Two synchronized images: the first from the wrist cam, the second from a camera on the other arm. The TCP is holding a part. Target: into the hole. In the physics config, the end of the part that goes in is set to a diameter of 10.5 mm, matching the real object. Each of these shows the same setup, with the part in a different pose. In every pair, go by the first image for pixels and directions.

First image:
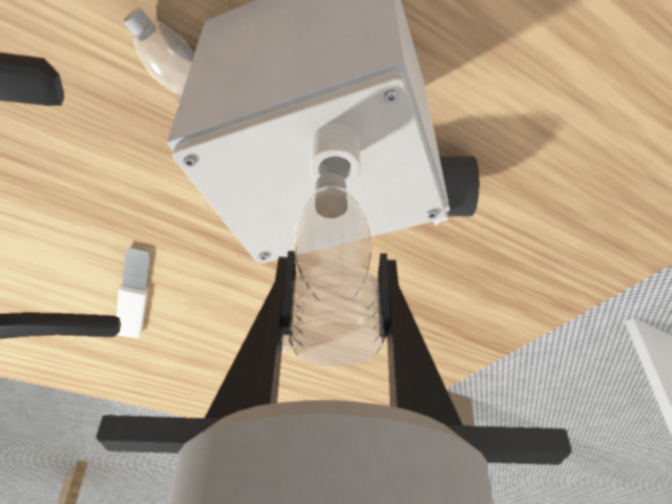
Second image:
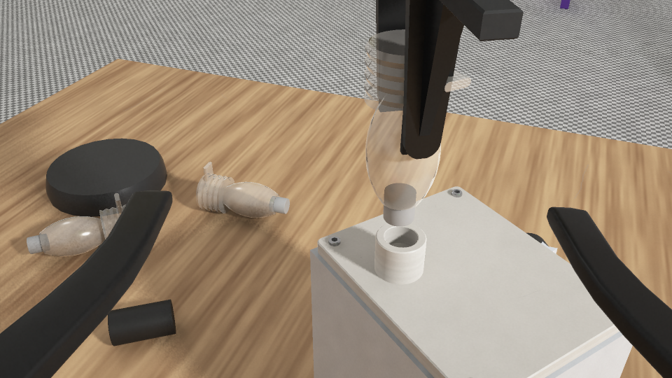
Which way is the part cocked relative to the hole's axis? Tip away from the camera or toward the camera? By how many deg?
0°
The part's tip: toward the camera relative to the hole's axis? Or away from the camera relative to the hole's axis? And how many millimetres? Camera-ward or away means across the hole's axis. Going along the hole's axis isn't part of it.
Toward, 2 mm
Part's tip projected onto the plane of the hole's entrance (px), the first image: (330, 165)

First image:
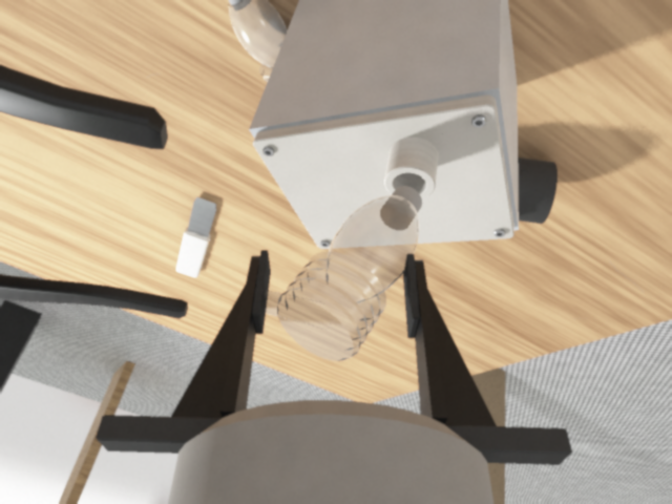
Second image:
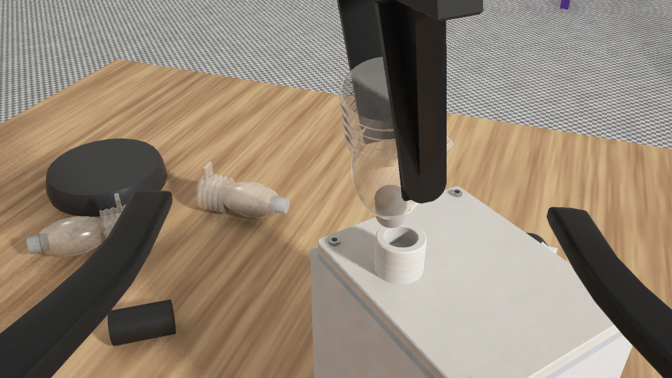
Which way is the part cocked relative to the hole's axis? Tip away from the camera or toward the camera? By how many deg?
Away, 10°
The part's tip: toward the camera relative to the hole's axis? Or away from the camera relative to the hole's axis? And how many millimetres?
Toward, 4 mm
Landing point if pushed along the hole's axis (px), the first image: (411, 177)

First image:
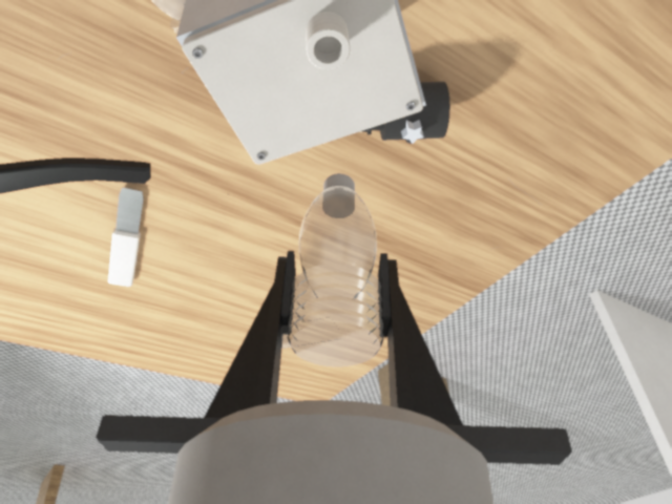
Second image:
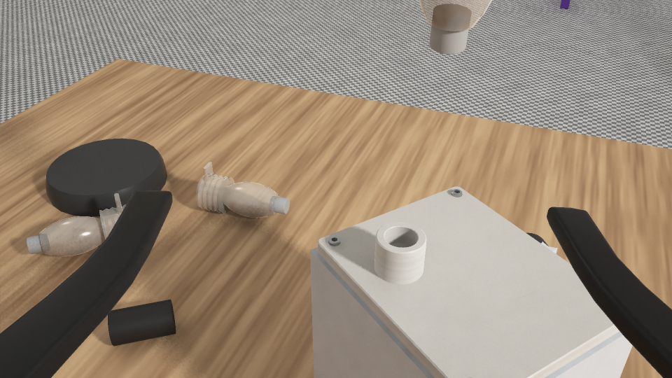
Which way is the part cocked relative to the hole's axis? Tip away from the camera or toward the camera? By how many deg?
Away, 1°
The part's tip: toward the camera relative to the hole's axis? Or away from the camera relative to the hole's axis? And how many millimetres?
Away, 10 mm
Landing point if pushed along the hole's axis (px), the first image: (327, 71)
